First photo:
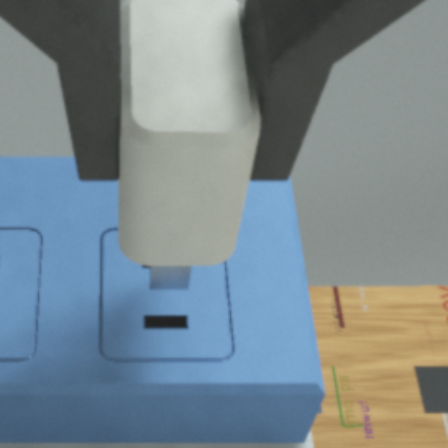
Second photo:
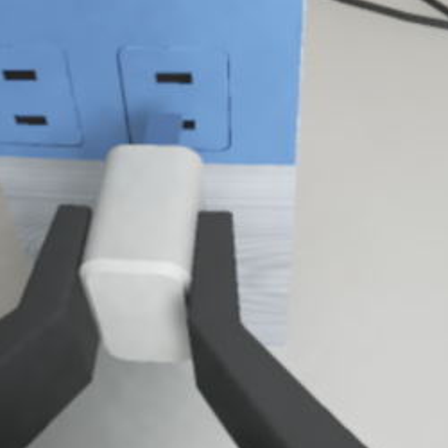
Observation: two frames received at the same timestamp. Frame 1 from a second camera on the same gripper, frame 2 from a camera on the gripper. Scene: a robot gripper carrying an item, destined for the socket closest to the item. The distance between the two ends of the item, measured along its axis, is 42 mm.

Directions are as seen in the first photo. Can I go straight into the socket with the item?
Yes. It's lined up and straight, so push it straight in.
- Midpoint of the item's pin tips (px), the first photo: (167, 255)
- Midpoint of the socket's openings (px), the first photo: (164, 291)
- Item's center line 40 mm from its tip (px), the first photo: (186, 71)
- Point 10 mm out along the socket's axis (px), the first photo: (167, 257)
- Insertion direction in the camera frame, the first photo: [0.00, 0.59, 0.81]
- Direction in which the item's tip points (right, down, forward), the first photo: [-0.01, 0.59, 0.81]
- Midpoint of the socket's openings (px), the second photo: (175, 102)
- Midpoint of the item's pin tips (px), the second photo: (169, 139)
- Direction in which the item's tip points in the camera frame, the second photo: [0.01, -0.60, 0.80]
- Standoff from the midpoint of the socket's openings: 11 mm
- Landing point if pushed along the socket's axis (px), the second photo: (175, 103)
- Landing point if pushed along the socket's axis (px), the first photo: (163, 292)
